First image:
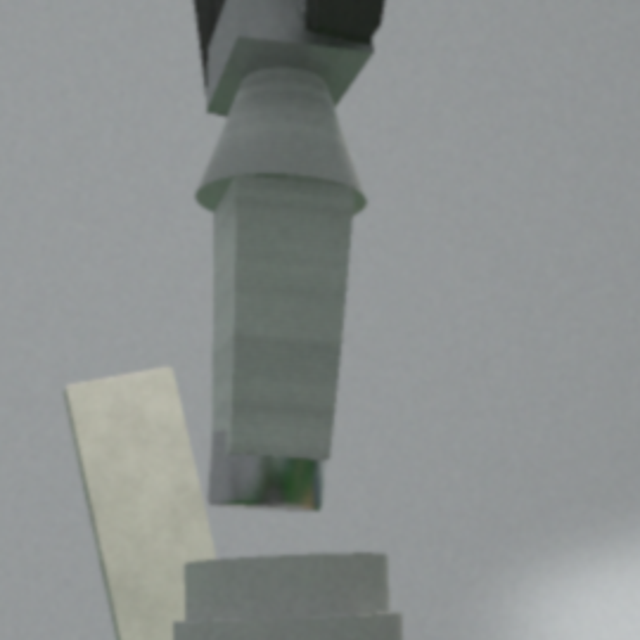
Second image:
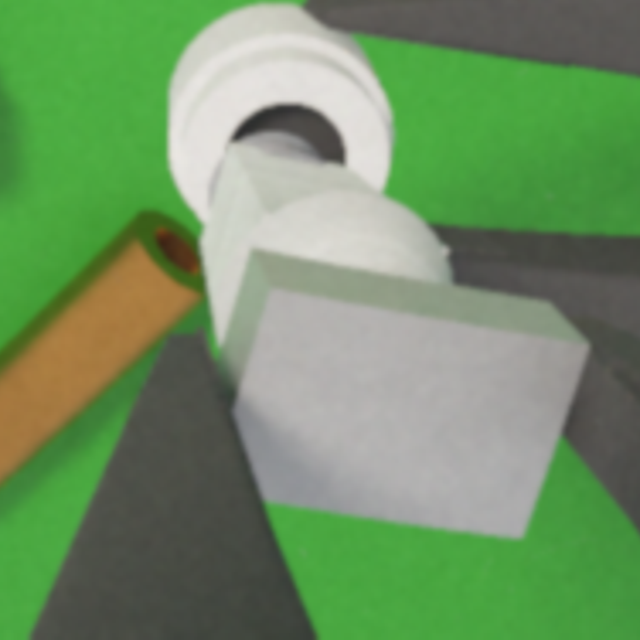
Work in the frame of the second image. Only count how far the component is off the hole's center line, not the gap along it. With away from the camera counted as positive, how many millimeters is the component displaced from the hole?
1.0 mm
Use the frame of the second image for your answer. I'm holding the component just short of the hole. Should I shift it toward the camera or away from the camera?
I should shift it toward the camera.
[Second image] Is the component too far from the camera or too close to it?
Too far from the camera, by 1.0 mm.
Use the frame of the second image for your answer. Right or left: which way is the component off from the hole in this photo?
It's off to the left.
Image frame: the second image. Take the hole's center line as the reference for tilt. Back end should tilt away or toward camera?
away
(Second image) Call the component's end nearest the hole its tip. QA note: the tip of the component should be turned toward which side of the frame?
Right
